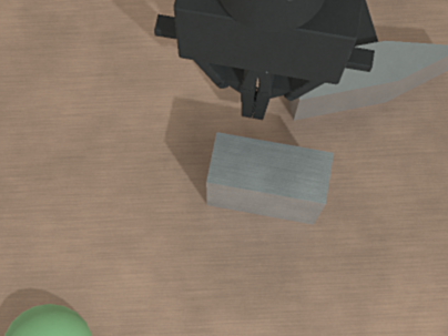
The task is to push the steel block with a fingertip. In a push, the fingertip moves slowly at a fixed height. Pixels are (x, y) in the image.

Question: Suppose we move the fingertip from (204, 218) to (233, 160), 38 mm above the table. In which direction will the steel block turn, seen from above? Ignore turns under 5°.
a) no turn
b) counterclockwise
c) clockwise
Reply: c
